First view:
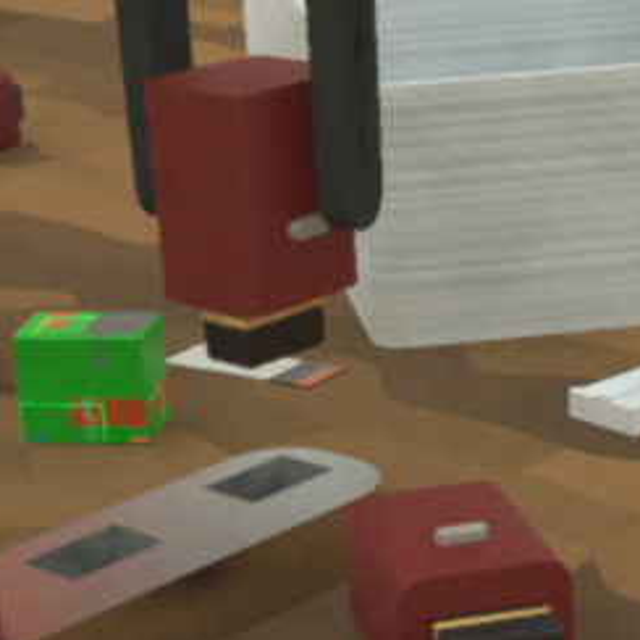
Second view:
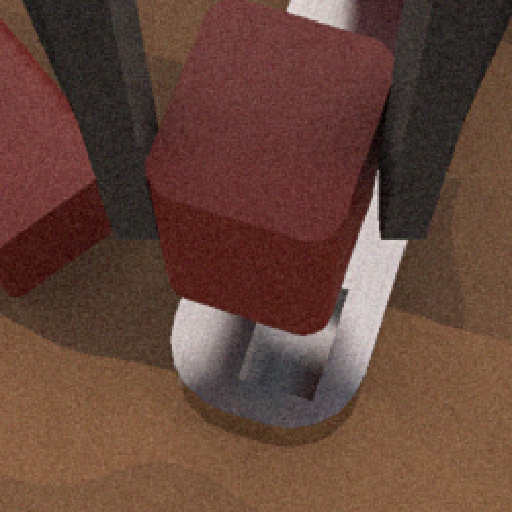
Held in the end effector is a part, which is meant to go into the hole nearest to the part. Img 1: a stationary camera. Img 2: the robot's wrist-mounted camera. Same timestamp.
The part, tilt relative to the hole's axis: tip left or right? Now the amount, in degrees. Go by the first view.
0°
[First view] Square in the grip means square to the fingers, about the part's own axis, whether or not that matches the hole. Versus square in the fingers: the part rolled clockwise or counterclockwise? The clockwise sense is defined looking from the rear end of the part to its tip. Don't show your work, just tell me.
clockwise
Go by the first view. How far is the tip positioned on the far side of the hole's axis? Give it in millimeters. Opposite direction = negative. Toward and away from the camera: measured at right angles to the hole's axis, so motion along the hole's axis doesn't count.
-4.6
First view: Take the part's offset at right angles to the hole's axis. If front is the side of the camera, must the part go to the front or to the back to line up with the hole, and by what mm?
To the back, 4.6 mm.
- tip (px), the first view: (266, 351)
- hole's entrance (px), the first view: (268, 478)
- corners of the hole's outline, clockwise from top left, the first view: (202, 487), (282, 454), (334, 469), (253, 503)
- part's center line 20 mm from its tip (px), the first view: (256, 222)
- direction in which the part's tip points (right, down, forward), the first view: [0.04, 0.91, 0.42]
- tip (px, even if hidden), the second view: (271, 257)
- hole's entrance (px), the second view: (294, 333)
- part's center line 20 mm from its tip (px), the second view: (271, 197)
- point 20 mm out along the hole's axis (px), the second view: (296, 288)
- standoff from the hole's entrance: 22.2 mm
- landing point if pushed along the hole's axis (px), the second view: (271, 310)
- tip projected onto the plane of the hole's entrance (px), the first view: (277, 488)
